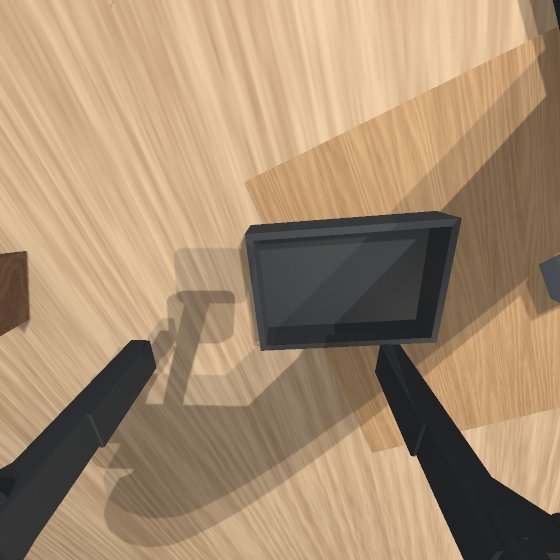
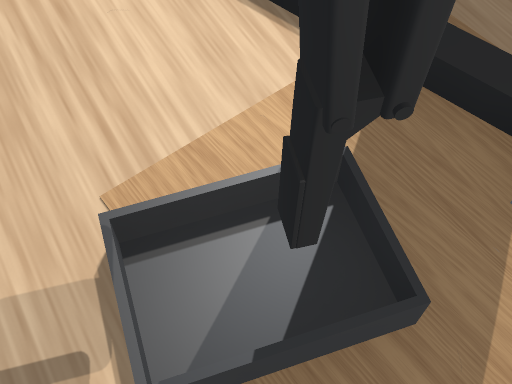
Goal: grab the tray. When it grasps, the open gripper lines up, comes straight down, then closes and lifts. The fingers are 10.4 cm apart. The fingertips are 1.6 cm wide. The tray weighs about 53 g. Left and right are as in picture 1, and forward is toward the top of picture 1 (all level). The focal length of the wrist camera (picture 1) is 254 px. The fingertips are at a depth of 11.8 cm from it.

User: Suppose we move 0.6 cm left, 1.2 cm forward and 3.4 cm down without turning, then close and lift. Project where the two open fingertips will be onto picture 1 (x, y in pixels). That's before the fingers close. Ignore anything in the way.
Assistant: (168, 297) and (350, 299)

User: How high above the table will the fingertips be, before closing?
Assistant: 3.2 cm

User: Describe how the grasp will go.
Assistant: The fingers miss it, and close on air.

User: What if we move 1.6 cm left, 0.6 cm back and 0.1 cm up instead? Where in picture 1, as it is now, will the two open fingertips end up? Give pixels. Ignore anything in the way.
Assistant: (122, 365) and (341, 369)

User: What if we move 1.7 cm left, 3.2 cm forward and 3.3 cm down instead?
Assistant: (141, 264) and (334, 266)

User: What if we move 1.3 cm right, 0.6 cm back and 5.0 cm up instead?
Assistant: (121, 483) and (474, 494)

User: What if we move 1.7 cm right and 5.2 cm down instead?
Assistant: (217, 301) and (377, 303)
